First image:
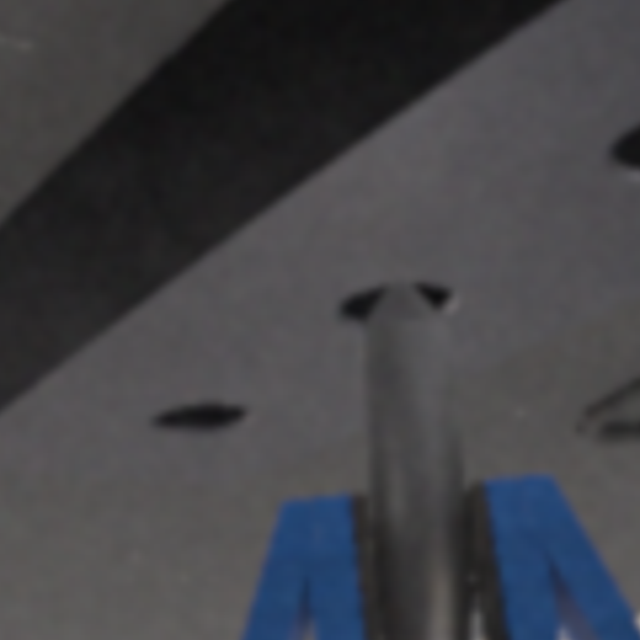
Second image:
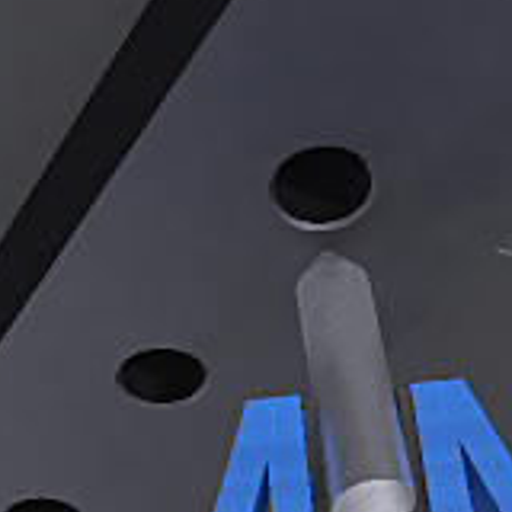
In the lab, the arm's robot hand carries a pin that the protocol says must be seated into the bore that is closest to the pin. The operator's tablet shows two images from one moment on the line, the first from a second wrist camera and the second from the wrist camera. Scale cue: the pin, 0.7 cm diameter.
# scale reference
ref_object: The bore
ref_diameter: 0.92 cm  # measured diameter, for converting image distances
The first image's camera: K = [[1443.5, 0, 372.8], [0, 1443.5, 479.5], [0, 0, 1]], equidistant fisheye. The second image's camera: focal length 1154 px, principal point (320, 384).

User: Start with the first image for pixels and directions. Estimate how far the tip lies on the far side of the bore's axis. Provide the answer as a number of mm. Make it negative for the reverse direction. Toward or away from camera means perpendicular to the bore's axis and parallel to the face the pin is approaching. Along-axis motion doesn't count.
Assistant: -7.5
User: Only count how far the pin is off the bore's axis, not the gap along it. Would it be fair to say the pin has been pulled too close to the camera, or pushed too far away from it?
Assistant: pulled
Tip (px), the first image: (399, 284)
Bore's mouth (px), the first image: (396, 307)
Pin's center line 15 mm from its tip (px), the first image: (415, 477)
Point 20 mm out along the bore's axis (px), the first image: (424, 551)
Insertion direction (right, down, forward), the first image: [-0.10, -0.96, 0.25]
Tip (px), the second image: (326, 257)
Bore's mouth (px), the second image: (323, 189)
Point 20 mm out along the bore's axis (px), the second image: (346, 349)
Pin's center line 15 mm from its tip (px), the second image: (349, 373)
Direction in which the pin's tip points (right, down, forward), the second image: [-0.13, -0.76, 0.64]
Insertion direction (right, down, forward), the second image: [-0.09, -0.76, 0.64]
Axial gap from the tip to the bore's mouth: 1.1 mm
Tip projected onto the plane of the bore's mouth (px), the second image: (325, 249)
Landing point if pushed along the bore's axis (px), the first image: (398, 271)
